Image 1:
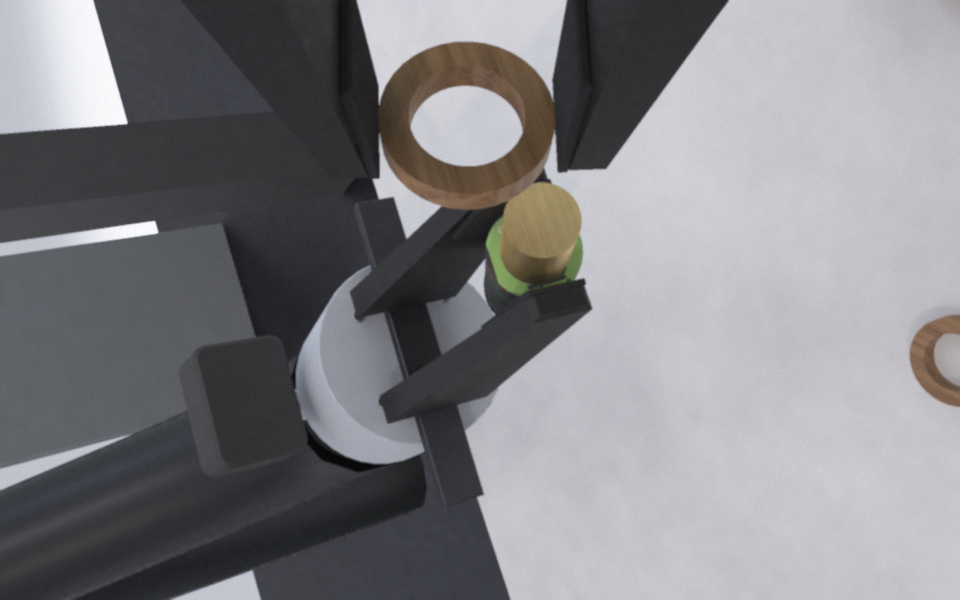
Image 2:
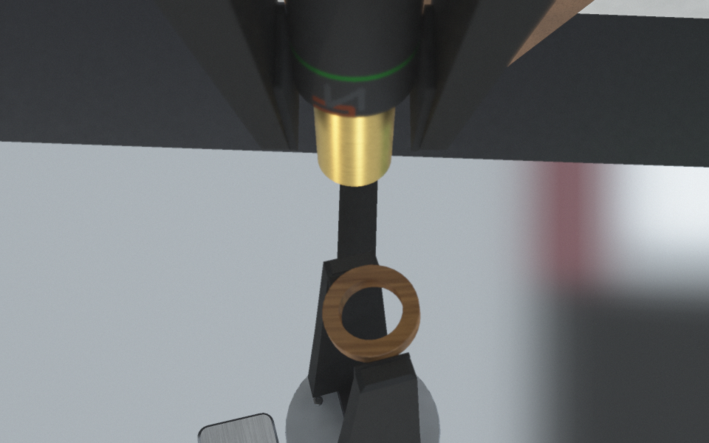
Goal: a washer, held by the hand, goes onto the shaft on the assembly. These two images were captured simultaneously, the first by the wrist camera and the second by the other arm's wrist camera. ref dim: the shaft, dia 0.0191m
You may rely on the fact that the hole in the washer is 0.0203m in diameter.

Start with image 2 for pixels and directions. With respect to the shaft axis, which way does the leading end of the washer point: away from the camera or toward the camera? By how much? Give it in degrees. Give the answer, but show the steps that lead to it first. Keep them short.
Leading end at (370, 308)
10 mm back along its center line: (374, 320)
If it were straight, that would be at (369, 322)
The difference has a component of 2.2 px away from the camera
At about 2.8 px/mm, that's 2.2 / 2.8 = 0.8 mm
Its tail end leans asin(0.8 / 10) = 5° that way, so its leading end points toward the camera
Final answer: Toward, 5 degrees
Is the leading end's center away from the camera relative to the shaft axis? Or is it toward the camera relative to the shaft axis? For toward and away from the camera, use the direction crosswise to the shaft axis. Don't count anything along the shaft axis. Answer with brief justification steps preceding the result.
Image 2: leading end at (370, 308), shaft at (354, 156)
Image 1: leading end at (466, 133), shaft at (542, 219)
Let g be the gap along the axis, d the offset away from image 2's camera, and s the offset to the right in image 2
s ≈ 5.4 mm
In image 2 it looks 47.6 mm out along the axis: 0.64 g - 0.77 d + 0.02 s = 47.6
In image 1 it looks 11.7 mm out along the axis: 0.3 g + 0.53 d + 0.8 s = 11.7
Solving: g = 54.1 mm, d = -16.7 mm
Final answer: Toward
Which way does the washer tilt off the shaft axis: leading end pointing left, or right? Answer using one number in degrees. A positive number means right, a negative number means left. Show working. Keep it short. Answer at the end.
Leading end at (370, 308)
10 mm back along its center line: (374, 320)
If it were straight, that would be at (369, 322)
The difference has a component of 4.2 px right
At about 3.05 px/mm, that's 4.2 / 3.05 = 1.4 mm
Its tail end leans asin(1.4 / 10) = 8° that way, so its leading end points left
Final answer: -8
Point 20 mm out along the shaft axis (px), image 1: (549, 193)
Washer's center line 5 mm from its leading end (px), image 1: (467, 118)
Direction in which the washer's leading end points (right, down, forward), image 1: [-0.04, 0.35, 0.93]
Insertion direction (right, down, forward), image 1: [0.00, 0.20, 0.98]
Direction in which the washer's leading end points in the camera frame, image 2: [-0.14, -0.48, -0.86]
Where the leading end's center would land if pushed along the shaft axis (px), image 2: (374, 211)
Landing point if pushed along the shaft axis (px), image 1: (468, 221)
